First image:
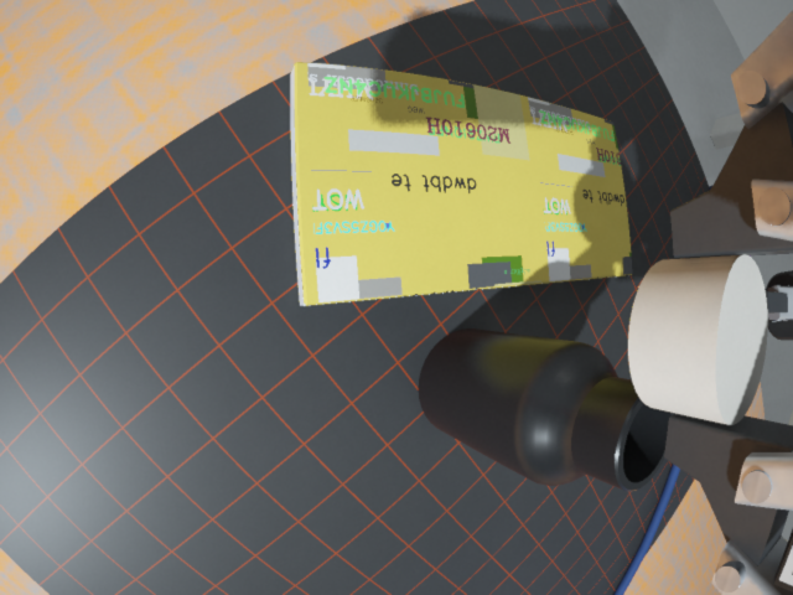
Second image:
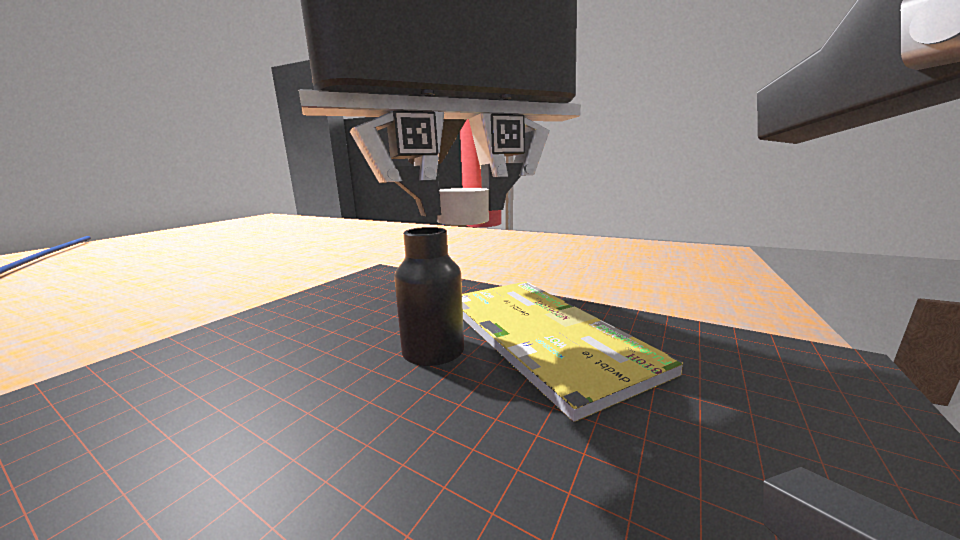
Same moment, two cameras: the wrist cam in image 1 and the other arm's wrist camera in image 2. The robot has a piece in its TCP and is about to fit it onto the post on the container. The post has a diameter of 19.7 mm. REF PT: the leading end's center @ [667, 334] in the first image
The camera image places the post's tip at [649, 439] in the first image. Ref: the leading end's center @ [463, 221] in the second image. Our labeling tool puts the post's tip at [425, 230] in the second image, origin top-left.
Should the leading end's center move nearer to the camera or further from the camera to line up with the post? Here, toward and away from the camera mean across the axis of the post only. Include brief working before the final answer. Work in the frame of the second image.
The second image: leading end at [463, 221], post at [425, 230]
The first image: leading end at [667, 334], post at [649, 439]
Let g be the gap along the axis, d the offset away from the second image's camera, and s the offset to the right in the second image
s ≈ 17.8 mm
In the second image it looks 3.6 mm out along the axis: 0.98 g + 0.19 d - 0.01 s = 3.6
In the first image it looks -1.7 mm out along the axis: 0.88 g - 0.47 d - 0.04 s = -1.7
Solving: g = 2.5 mm, d = 6.8 mm
Final answer: nearer
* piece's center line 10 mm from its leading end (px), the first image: [720, 338]
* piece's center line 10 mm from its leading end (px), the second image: [462, 199]
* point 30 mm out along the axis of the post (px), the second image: [420, 161]
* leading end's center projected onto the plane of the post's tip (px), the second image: [463, 226]
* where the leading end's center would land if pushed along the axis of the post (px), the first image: [654, 333]
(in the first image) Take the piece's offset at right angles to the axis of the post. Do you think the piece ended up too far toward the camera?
Yes
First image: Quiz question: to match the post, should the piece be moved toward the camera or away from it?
Away from it
